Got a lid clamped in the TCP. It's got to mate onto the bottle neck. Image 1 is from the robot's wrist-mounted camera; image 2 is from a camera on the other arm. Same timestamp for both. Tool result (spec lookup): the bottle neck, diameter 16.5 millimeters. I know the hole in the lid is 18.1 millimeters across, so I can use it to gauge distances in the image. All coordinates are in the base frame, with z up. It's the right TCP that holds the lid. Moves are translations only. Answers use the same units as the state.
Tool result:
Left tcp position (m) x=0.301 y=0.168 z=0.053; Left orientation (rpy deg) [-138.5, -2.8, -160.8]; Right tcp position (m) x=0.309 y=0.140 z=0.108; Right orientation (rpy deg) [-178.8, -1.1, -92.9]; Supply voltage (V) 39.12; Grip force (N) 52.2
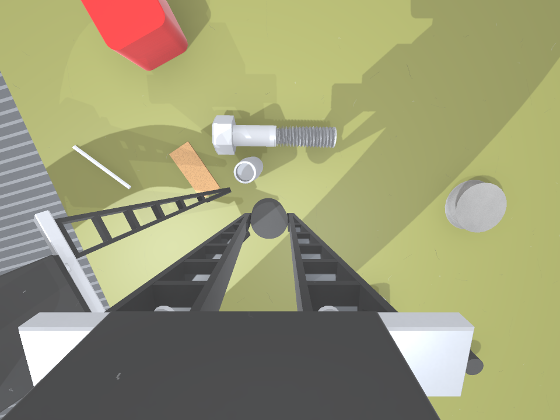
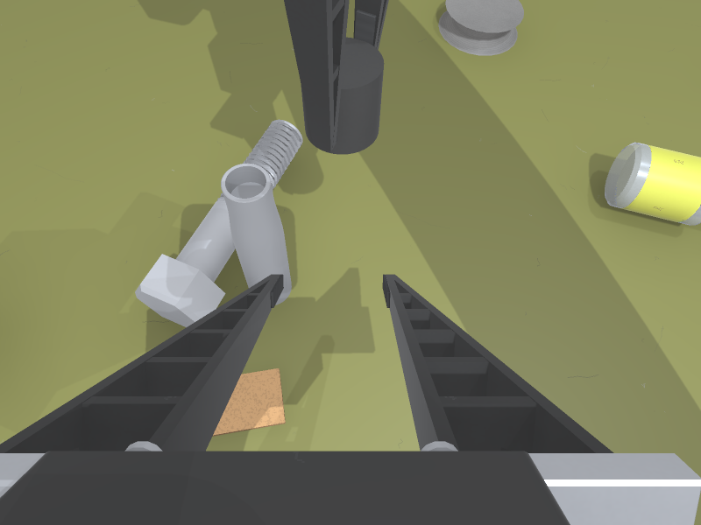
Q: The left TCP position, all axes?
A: x=0.301 y=0.168 z=0.053
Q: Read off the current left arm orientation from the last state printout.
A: [-138.5, -2.8, -160.8]
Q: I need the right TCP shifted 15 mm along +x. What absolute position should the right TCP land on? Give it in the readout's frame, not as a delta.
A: x=0.324 y=0.140 z=0.108
